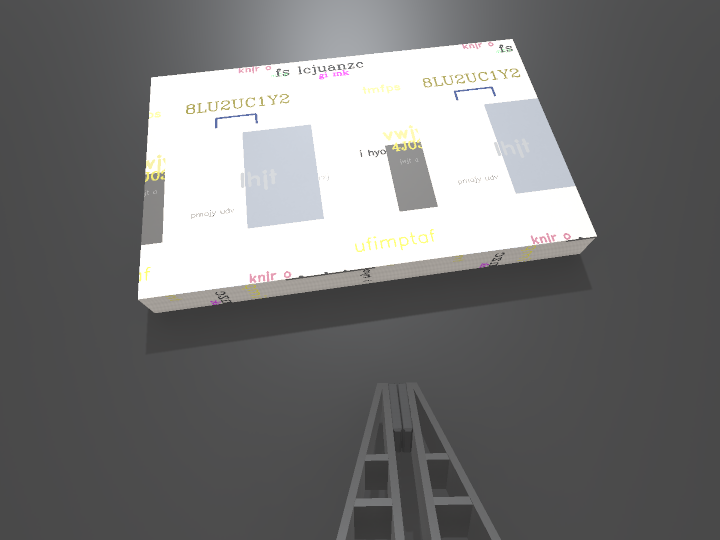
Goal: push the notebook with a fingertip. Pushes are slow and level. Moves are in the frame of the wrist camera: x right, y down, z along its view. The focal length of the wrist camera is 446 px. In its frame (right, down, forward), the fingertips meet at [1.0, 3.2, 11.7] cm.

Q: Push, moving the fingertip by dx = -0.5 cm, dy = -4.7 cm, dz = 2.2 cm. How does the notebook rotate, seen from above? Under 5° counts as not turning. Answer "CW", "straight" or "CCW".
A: straight

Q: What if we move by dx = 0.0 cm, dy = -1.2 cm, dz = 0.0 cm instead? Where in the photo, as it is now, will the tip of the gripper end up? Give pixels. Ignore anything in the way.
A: [396, 348]
